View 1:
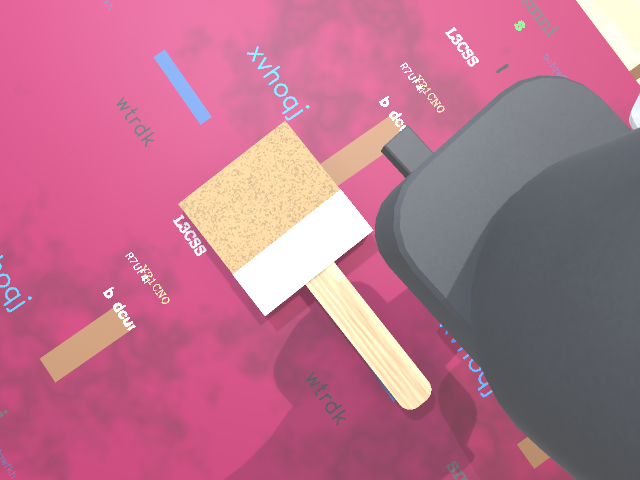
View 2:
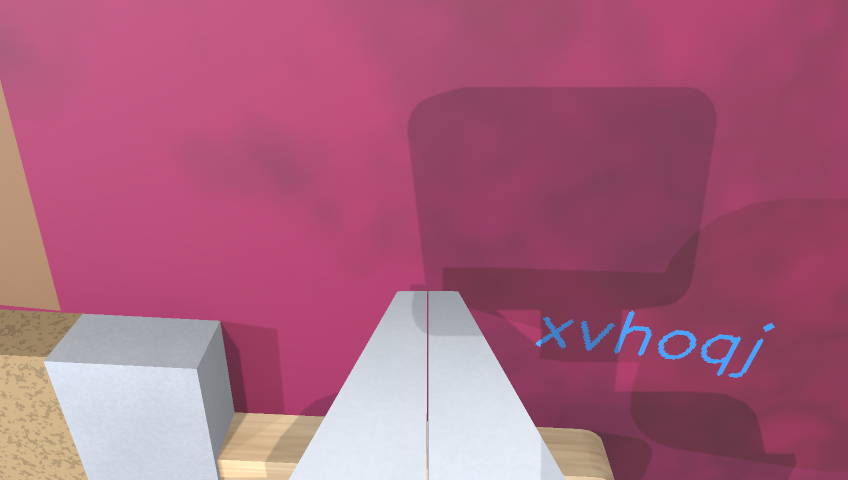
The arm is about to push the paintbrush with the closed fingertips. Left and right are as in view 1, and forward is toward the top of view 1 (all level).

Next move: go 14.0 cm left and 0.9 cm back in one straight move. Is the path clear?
No
